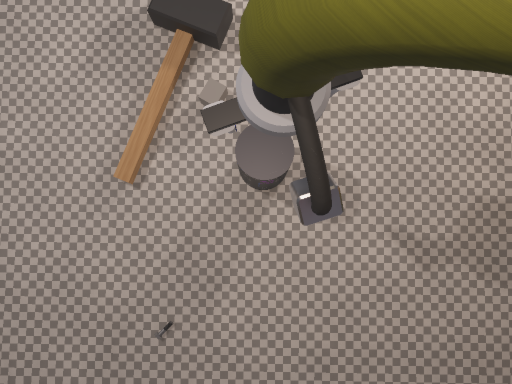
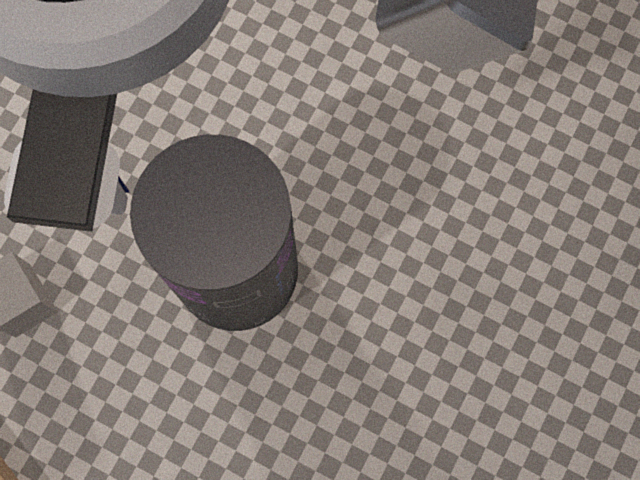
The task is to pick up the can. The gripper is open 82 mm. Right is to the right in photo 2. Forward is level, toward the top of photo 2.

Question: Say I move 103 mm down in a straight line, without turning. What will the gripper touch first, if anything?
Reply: Nothing
